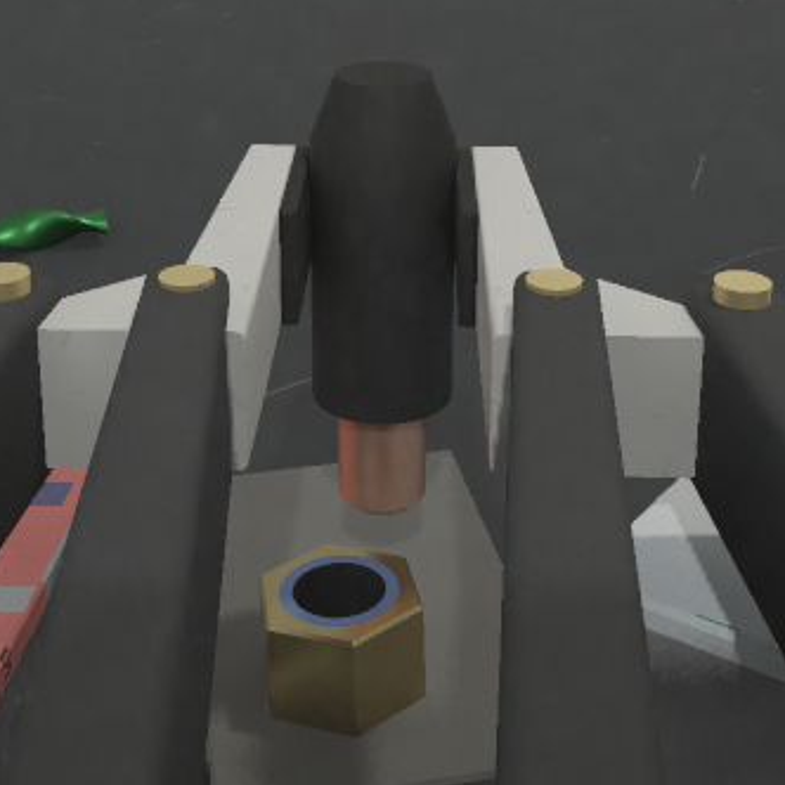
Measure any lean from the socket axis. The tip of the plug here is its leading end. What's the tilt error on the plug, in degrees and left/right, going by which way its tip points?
2° left
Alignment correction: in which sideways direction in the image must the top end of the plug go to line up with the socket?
Left
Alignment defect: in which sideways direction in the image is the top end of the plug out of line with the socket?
Right
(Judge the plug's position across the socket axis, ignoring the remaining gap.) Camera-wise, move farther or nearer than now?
Nearer
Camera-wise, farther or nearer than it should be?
Farther
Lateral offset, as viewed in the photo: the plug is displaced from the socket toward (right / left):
Right
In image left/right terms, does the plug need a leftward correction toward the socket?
Yes
